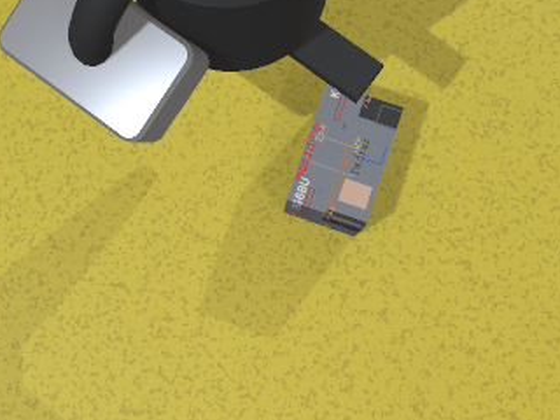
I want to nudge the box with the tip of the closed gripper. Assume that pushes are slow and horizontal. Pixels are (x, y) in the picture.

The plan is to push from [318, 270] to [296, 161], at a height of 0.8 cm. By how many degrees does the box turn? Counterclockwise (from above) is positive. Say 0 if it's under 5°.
-34
